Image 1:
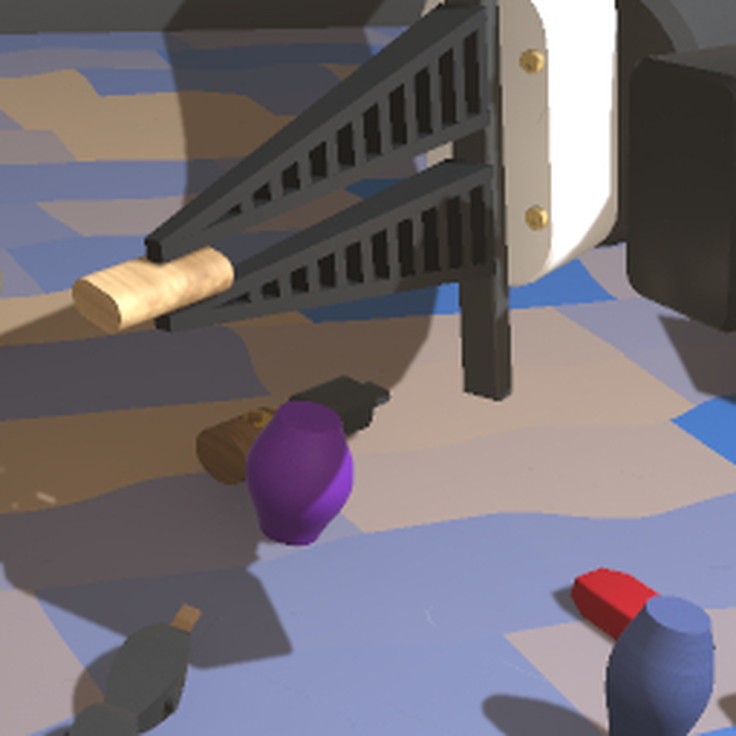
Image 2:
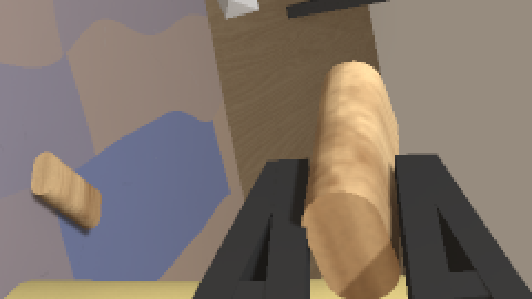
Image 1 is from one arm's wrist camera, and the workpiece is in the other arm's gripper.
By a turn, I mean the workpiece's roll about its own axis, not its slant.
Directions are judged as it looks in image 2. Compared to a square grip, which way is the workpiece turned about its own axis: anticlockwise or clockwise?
Anticlockwise
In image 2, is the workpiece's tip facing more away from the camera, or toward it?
Away
